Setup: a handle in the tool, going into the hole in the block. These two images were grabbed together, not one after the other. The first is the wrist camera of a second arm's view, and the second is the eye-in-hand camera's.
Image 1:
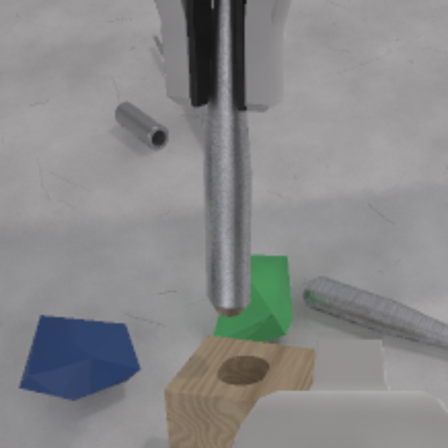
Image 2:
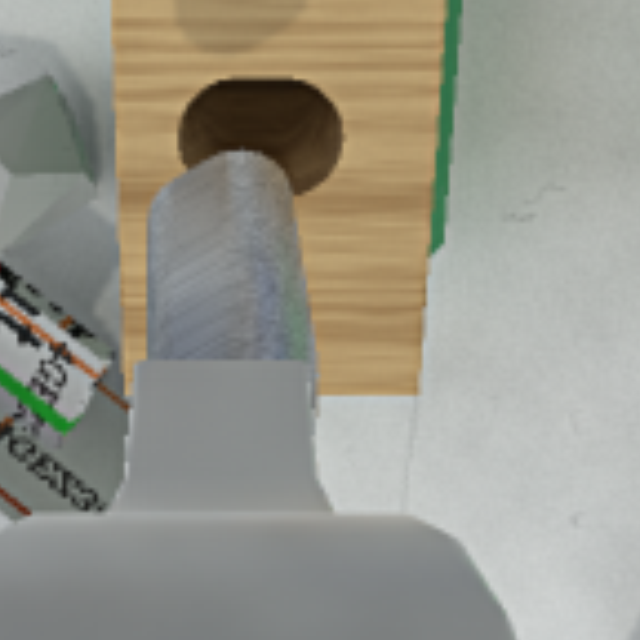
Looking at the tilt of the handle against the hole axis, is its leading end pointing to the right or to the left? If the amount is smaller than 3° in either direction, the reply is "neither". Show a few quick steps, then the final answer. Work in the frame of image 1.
Leading end at [228, 310]
50 mm back along its center line: [227, 129]
If it were straight, that would be at [222, 129]
The difference has a component of 5.1 px to the right
At about 3.99 px/mm, that's 5.1 / 3.99 = 1.3 mm
Its back end leans asin(1.3 / 50) = 1° that way, so its leading end points to the left
Answer: neither
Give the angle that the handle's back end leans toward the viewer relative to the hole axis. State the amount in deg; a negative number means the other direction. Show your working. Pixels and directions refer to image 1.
If it were straight, the handle would be seen about 66° from end-on
It's seen about 68° from end-on
Its back end leans 68 - 66 = 2° away from the viewer, so its leading end points toward the viewer
Answer: -2
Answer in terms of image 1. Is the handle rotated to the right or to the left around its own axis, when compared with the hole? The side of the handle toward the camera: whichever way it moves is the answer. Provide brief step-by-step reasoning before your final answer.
Across its leading end, its midline runs from [216, 311] to [239, 309]
Matched to the hole, that would run from [217, 308] to [239, 311]
So it's rolled about 31° to the right
Answer: right
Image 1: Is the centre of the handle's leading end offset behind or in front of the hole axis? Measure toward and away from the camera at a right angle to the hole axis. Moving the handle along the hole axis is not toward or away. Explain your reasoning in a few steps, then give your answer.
Image 1: leading end at [228, 310], hole at [243, 369]
Image 2: leading end at [218, 195], hole at [260, 139]
Let g be the gap along the axis, d the offset away from image 1's camera, and s the offset to the right in image 1
s ≈ -4.0 mm
In image 1 it looks 17.6 mm out along the axis: 0.88 g + 0.48 d + 0.01 s = 17.6
In image 2 it looks -4.8 mm across the axis (right is positive): 0.97 d + 0.26 s = -4.8
Solving: g = 22.2 mm, d = -3.9 mm
Answer: in front
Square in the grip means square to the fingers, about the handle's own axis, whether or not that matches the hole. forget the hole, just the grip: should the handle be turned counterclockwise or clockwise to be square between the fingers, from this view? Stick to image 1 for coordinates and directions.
clockwise
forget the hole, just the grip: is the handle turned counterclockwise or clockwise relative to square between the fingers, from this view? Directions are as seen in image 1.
counterclockwise
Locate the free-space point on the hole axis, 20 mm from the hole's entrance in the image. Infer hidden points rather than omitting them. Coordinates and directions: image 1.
[242, 311]
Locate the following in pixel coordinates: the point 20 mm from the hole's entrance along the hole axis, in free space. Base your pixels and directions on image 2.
[263, 208]
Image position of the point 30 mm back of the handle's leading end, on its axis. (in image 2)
[228, 331]
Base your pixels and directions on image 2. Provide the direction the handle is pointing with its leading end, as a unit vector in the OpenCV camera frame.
[-0.03, -0.56, 0.83]
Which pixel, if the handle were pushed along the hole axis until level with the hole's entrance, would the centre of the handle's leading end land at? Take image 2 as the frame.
[218, 118]
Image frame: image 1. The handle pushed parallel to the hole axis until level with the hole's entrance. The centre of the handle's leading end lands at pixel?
[230, 376]
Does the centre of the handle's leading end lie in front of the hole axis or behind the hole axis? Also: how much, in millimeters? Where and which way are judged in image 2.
in front, 2.7 mm
